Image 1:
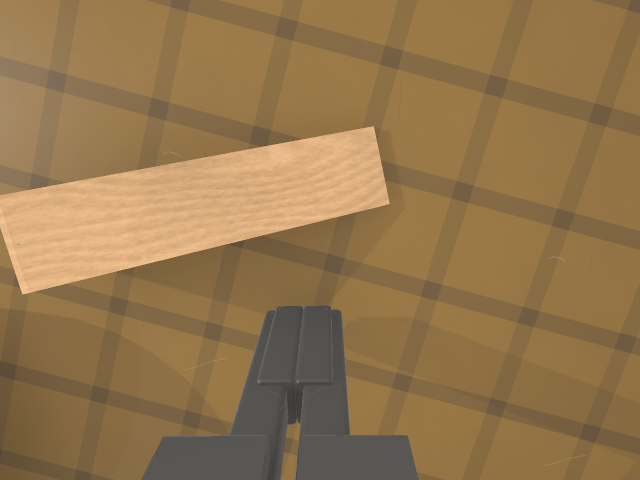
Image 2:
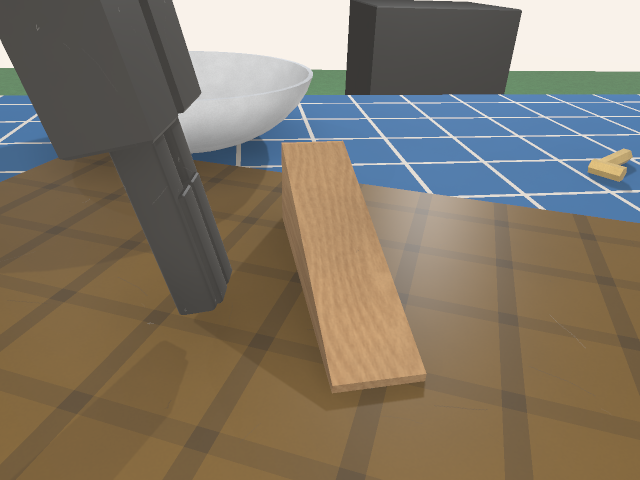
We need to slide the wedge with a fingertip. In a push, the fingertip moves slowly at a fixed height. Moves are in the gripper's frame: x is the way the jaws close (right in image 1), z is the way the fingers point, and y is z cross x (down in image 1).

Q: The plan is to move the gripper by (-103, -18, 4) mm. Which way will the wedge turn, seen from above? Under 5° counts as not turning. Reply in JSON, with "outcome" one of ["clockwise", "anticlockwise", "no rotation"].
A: {"outcome": "no rotation"}
